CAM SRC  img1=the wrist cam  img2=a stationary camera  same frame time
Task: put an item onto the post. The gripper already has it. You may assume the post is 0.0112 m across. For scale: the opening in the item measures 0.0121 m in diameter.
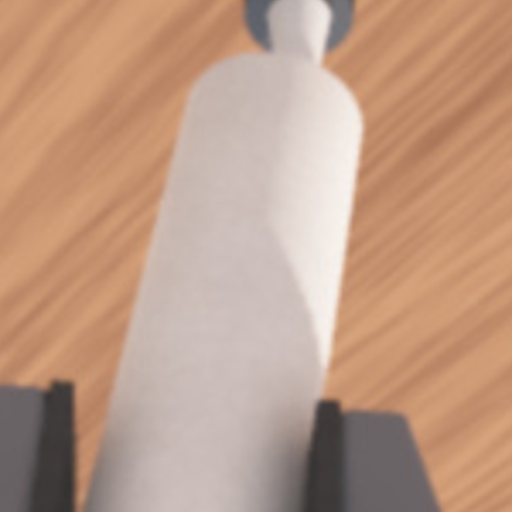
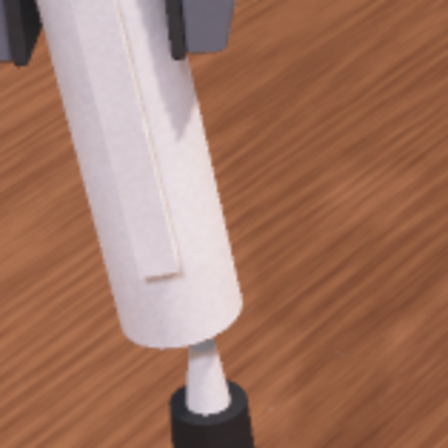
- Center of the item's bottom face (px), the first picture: [273, 120]
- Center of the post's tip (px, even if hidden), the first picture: [297, 78]
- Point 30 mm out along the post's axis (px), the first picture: [291, 333]
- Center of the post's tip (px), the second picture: [201, 344]
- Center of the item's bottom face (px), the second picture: [182, 314]
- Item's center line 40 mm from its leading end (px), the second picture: [111, 22]
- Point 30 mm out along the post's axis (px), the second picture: [178, 131]
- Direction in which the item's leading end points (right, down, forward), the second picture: [0.21, 0.85, 0.49]
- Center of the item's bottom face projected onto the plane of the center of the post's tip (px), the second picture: [185, 348]
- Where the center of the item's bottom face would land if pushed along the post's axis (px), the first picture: [274, 83]
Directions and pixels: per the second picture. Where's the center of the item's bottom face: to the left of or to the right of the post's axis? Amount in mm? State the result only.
Left, 2.0 mm
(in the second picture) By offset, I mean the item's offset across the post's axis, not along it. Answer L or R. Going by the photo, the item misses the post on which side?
L
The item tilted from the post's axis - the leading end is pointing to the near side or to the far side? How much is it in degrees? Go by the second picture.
Near side, 1°
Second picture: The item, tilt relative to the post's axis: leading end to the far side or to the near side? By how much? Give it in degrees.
Near side, 1°
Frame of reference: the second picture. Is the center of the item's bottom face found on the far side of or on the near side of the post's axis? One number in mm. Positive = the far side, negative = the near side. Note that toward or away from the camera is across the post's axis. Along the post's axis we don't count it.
-0.5
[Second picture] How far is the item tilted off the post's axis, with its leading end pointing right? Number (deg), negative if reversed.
6
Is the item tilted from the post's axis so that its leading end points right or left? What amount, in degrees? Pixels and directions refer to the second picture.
Right, 6°
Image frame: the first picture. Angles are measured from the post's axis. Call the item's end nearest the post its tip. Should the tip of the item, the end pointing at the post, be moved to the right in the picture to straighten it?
No
